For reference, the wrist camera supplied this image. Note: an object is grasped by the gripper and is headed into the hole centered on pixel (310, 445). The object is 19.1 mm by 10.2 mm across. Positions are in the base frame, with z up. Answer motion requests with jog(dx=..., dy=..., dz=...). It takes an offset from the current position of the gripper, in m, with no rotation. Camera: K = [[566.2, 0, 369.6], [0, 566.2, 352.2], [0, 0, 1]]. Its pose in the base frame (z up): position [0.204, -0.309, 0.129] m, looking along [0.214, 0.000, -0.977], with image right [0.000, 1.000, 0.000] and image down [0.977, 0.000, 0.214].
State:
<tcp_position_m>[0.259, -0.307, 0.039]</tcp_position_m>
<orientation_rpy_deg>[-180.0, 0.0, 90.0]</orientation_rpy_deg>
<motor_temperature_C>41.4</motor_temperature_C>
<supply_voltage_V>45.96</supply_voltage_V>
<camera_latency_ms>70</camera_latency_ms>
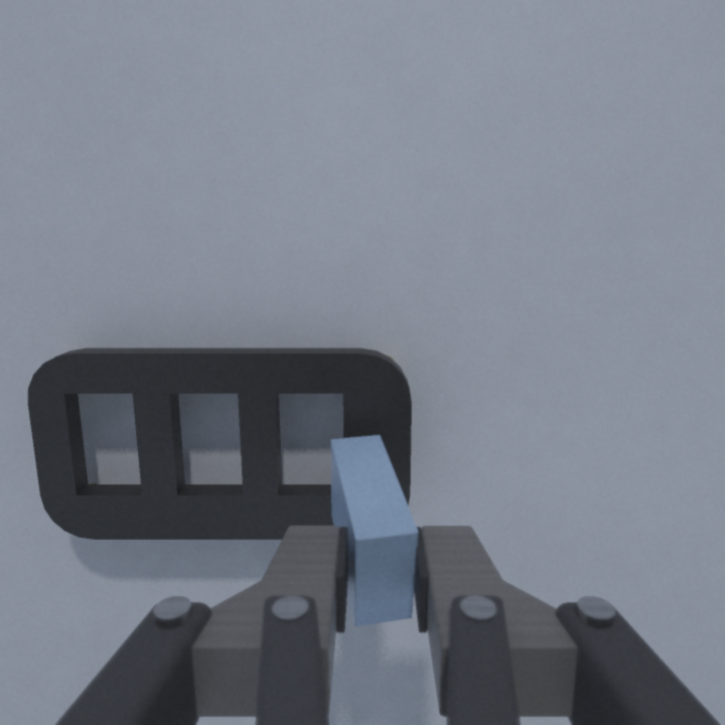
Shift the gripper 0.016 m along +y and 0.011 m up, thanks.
jog(dx=0.000, dy=0.016, dz=0.011)

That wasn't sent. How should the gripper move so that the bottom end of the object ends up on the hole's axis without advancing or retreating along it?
jog(dx=-0.005, dy=-0.010, dz=0.000)

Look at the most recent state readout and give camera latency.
70 ms
